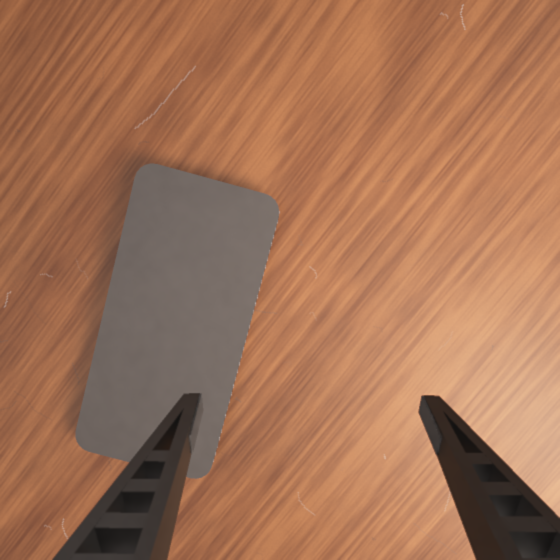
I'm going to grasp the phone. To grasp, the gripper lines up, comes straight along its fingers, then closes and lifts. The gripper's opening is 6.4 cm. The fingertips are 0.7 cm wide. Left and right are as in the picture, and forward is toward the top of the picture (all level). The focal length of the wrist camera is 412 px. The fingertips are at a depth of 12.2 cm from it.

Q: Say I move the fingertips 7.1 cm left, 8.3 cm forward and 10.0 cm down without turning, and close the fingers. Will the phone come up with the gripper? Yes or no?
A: No

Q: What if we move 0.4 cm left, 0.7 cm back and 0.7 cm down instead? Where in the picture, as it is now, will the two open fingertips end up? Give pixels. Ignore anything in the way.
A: [194, 415] and [398, 416]

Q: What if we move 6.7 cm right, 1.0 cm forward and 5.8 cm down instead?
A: [384, 329] and [532, 330]

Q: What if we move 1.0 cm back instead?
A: [203, 434] and [418, 435]

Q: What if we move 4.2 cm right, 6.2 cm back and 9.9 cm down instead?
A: [315, 442] and [432, 443]

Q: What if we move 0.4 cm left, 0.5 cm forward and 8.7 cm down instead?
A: [226, 325] and [354, 326]

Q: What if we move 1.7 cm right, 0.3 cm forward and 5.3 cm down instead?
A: [267, 346] and [419, 347]

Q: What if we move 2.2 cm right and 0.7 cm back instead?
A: [277, 424] and [494, 425]
